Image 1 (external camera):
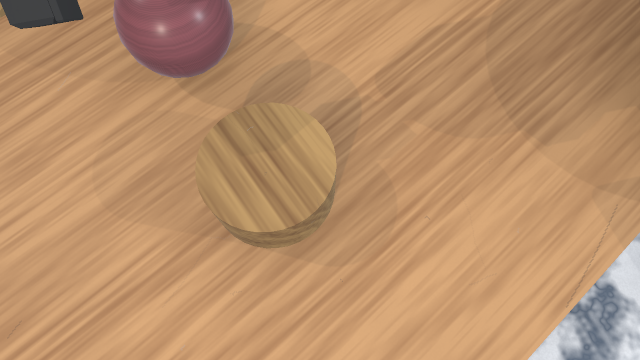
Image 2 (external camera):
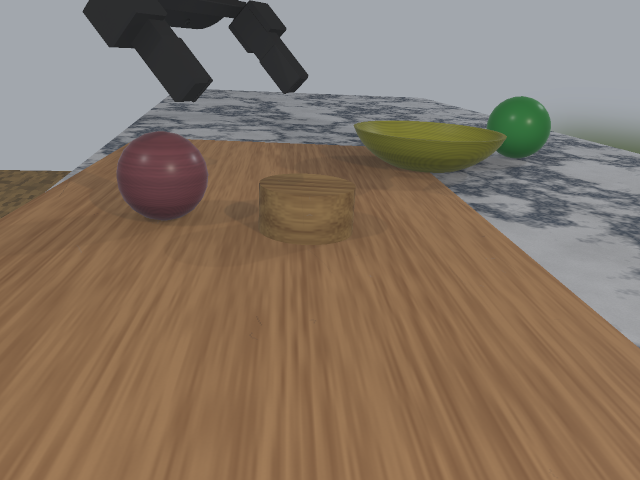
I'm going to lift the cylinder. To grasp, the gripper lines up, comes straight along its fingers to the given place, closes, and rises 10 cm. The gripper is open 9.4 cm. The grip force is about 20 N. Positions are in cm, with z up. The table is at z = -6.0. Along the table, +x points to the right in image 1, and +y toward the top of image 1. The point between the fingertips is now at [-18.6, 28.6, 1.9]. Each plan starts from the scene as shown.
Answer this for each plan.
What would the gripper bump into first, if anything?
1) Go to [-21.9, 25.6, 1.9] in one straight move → Nothing
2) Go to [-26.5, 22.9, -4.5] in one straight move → The cylinder
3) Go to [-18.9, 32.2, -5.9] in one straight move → The ball
